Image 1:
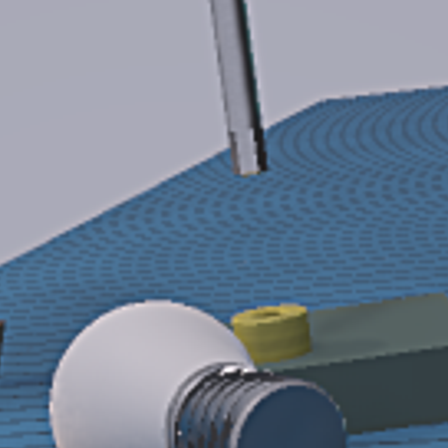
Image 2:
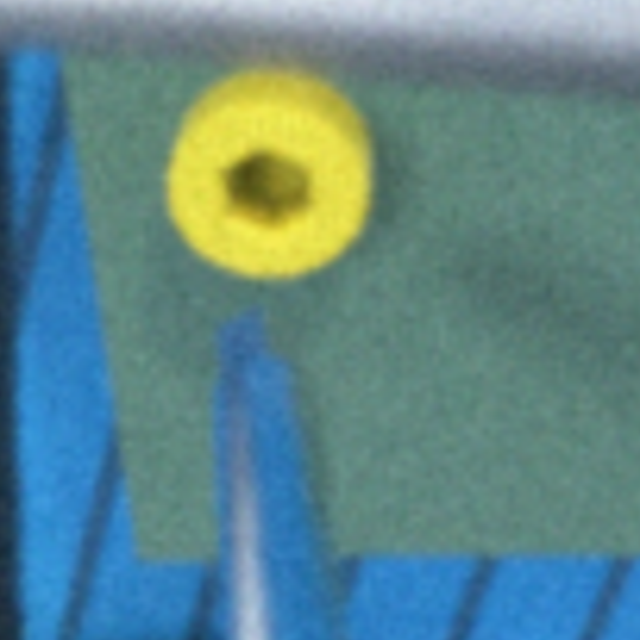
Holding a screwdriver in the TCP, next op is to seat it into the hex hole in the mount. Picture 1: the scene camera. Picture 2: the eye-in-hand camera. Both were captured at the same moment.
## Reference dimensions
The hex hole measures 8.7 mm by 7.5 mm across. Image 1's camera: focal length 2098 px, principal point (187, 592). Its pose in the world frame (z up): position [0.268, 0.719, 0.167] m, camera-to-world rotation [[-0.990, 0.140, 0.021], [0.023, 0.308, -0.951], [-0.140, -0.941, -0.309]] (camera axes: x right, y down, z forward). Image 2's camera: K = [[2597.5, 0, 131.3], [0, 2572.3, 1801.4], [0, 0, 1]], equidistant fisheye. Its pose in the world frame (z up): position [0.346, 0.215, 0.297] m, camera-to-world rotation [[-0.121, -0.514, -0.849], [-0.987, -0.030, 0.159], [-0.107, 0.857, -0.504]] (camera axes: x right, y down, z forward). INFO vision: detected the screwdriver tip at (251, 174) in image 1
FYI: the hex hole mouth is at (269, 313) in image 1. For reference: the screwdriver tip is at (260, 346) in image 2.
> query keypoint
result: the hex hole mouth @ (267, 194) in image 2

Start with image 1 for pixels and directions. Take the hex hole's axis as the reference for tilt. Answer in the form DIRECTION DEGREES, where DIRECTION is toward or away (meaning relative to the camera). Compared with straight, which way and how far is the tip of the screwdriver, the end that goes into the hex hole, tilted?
toward 6.2

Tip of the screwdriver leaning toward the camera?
Yes

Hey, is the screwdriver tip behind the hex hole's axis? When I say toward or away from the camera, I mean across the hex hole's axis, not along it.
Yes

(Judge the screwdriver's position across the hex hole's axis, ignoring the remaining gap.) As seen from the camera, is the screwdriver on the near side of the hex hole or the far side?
far

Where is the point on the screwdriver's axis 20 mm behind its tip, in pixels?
(239, 85)

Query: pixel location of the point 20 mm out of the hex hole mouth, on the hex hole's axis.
(258, 227)

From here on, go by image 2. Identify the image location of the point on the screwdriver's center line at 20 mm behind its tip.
(271, 464)

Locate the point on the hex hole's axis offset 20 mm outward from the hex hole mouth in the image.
(250, 286)

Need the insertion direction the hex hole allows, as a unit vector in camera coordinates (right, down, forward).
[0.11, -0.86, 0.50]

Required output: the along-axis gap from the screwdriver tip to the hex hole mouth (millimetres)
31.7

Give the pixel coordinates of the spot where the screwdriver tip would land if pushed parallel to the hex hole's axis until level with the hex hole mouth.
(285, 193)

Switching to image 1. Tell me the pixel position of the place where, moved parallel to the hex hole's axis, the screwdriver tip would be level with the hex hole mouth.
(269, 312)
